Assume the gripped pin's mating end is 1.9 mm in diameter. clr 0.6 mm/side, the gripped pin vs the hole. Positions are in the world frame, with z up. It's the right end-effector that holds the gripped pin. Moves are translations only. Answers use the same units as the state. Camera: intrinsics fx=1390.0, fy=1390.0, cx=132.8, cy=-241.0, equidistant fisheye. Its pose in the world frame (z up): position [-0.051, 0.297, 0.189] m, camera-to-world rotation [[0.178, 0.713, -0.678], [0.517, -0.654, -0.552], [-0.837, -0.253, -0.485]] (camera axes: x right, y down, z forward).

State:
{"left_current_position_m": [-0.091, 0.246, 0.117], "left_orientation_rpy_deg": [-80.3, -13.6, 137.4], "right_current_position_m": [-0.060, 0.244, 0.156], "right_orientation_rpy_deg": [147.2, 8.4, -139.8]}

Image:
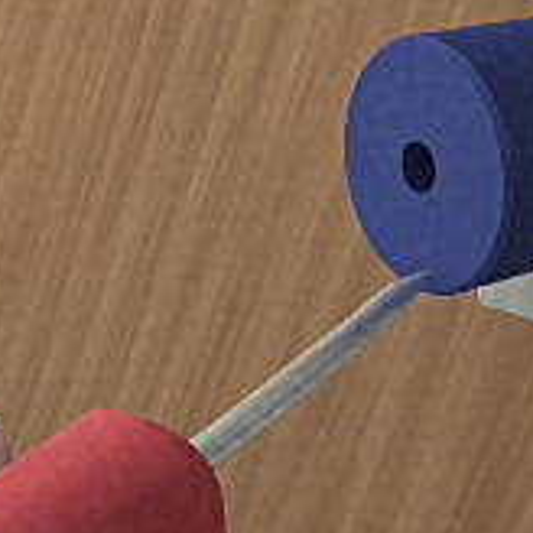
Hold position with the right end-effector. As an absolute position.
[-0.060, 0.244, 0.156]
